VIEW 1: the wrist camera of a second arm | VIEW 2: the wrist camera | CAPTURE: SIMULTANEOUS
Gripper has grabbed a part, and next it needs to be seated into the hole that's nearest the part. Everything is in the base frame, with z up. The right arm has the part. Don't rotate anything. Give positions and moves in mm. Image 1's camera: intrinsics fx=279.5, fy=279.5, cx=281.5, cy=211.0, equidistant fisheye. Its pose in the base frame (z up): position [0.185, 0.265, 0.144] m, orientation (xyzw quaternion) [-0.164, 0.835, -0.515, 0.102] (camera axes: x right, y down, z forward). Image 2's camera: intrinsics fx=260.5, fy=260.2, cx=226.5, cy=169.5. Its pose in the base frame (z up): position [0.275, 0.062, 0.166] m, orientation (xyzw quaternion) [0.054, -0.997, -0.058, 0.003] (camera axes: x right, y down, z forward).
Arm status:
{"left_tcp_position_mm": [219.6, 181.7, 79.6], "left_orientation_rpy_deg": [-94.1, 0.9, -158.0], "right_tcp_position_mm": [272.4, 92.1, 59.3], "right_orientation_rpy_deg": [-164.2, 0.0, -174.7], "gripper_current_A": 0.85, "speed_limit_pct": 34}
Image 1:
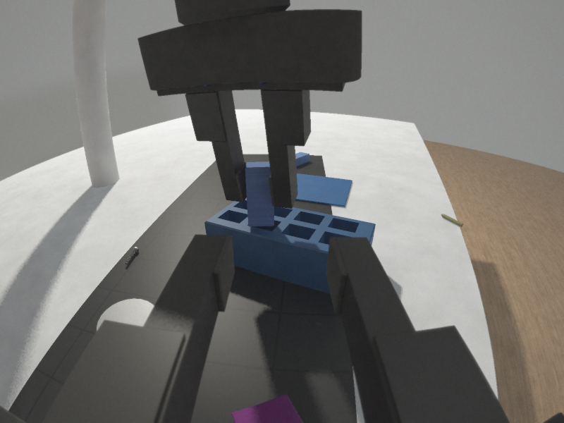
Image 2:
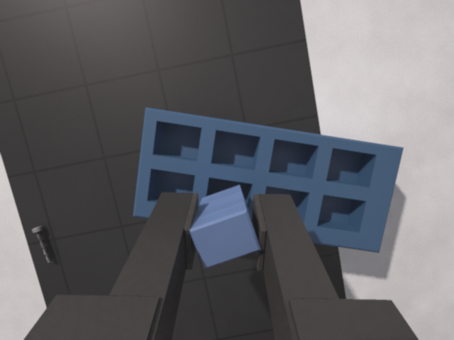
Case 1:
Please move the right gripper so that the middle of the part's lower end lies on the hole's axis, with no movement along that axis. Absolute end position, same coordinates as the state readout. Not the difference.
[271.5, 88.8, 59.3]
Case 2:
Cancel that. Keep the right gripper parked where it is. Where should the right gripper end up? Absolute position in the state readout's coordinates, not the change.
[272.4, 92.1, 59.3]
